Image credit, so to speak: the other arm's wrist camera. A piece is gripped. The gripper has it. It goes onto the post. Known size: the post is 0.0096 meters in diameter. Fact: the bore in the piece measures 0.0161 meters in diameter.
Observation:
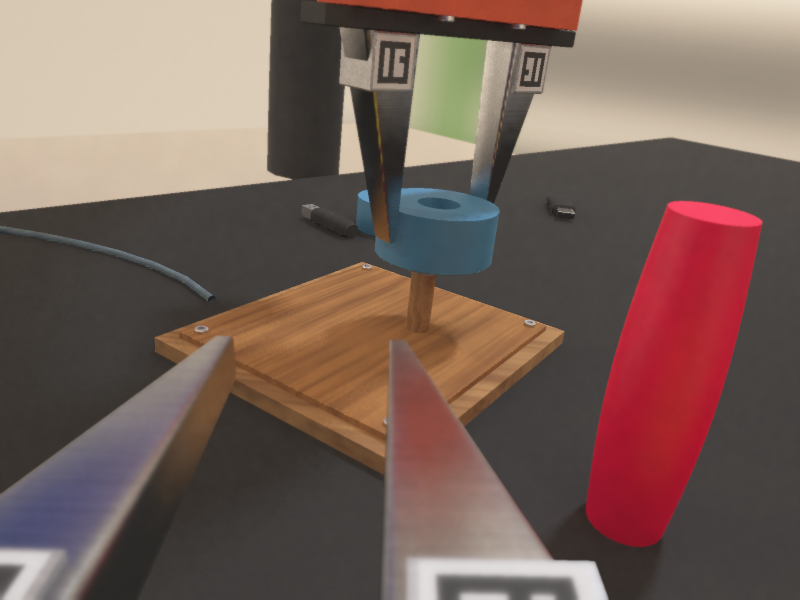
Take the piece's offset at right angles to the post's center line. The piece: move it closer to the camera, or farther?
Farther
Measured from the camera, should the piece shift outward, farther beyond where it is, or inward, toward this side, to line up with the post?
Outward
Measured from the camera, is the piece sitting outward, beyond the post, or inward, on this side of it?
Inward
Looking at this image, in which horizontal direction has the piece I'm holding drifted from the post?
To the right.
